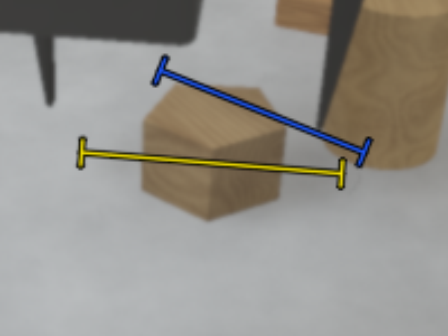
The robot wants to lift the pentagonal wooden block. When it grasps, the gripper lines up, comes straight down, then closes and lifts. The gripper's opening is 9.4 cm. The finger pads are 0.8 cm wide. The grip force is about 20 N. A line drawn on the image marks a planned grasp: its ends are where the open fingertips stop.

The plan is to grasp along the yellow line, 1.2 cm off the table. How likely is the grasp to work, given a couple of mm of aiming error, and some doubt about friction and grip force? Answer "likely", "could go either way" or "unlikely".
likely
